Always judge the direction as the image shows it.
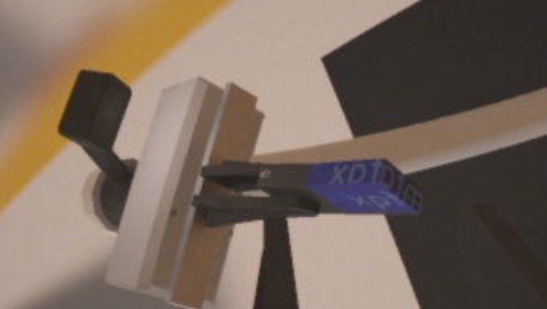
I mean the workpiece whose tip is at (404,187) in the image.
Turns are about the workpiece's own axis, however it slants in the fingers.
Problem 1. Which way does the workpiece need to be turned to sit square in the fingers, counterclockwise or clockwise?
counterclockwise
